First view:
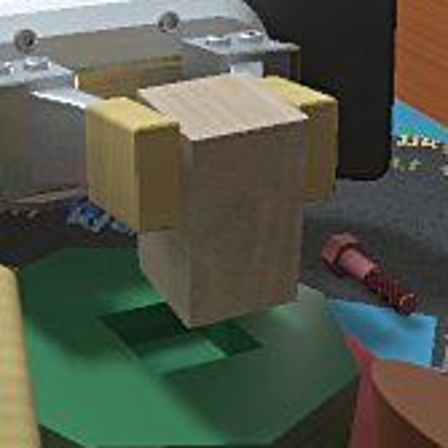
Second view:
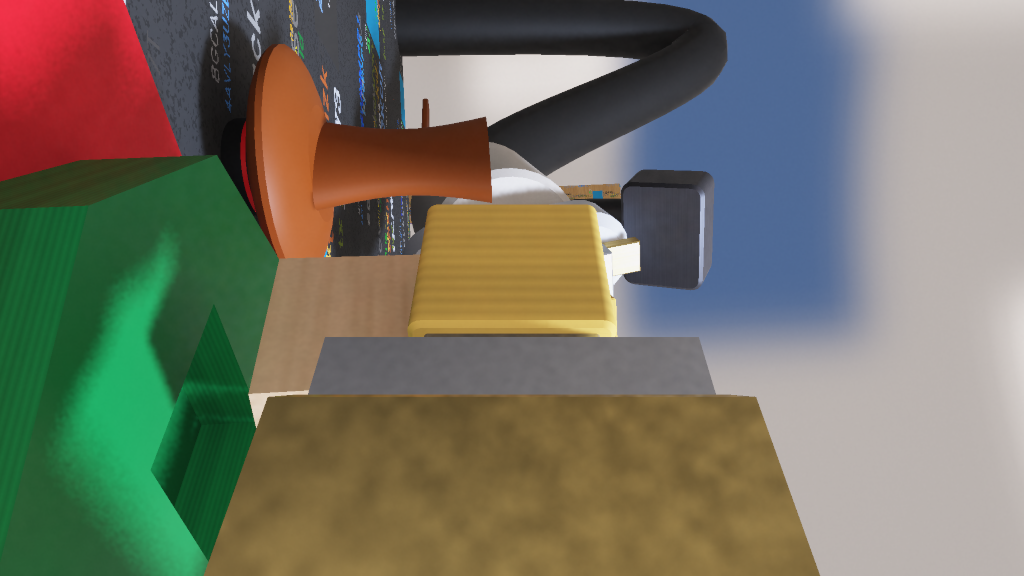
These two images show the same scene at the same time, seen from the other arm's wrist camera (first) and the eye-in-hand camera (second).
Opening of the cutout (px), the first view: (179, 331)
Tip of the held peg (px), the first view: (216, 283)
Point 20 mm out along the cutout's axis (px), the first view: (184, 236)
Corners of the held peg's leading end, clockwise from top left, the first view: (138, 267), (241, 243), (296, 301), (188, 328)
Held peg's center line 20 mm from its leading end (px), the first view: (219, 190)
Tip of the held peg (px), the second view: (280, 393)
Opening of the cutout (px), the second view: (217, 440)
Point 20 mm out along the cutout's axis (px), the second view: (382, 430)
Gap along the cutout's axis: 9.1 mm
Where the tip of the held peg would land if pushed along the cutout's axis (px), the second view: (200, 398)
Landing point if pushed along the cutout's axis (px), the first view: (213, 325)
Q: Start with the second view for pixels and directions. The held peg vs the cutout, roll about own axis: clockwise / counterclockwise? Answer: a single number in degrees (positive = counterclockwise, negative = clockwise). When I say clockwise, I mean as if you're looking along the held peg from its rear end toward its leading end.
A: -5.1
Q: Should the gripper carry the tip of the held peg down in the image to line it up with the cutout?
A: Yes
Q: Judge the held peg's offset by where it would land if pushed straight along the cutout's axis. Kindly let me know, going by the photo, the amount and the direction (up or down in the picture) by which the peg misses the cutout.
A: Up, 5.1 mm
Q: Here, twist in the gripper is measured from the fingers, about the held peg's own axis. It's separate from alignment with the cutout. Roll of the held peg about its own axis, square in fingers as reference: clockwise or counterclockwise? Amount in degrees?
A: 4.1° clockwise
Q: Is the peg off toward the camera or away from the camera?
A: toward the camera
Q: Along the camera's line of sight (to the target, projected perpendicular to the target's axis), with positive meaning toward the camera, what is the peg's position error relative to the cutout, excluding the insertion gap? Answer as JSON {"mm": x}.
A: {"mm": 5.2}
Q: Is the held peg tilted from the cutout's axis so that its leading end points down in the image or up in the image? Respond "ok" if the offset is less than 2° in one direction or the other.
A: ok
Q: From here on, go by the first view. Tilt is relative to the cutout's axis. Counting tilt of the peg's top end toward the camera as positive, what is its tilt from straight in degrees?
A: 5.8°
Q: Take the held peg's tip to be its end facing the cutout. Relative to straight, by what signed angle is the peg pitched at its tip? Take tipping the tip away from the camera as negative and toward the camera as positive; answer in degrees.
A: -5.8°
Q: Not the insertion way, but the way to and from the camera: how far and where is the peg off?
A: 3.3 mm too far from the camera
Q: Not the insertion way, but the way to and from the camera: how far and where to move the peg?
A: 3.3 mm closer to the camera
